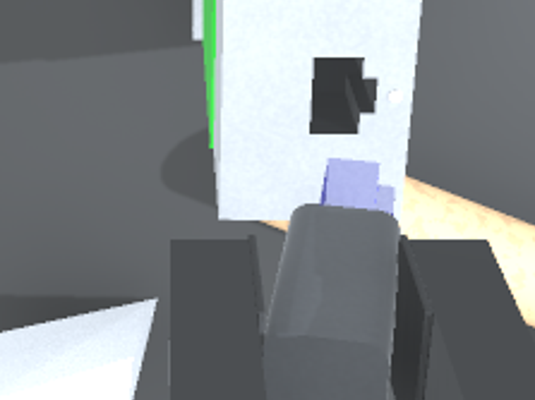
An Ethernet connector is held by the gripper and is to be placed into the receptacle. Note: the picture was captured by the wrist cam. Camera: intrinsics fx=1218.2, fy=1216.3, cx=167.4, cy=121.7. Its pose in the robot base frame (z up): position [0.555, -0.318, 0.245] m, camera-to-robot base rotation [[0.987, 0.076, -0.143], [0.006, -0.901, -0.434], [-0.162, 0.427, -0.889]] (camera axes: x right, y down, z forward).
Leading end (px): (351, 198)
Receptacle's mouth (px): (336, 95)
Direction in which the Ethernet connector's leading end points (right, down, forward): [0.20, -0.44, 0.88]
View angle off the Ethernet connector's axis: 30°
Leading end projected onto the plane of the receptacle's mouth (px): (330, 123)
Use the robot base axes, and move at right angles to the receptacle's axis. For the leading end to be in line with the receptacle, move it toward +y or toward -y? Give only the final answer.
+y
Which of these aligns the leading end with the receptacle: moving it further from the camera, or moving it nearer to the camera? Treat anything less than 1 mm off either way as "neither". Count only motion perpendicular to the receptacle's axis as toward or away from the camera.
Nearer
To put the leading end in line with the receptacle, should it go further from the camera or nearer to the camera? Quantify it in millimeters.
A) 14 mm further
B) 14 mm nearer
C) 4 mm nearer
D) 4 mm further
C
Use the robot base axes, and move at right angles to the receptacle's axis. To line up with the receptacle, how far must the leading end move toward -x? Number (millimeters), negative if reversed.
-1
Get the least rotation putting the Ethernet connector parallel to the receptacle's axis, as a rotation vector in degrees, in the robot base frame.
[-1, 12, 0]
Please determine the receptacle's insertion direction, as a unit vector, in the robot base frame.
[-0.16, 0.00, -0.99]
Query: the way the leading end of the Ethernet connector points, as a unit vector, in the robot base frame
[0.04, 0.02, -1.00]
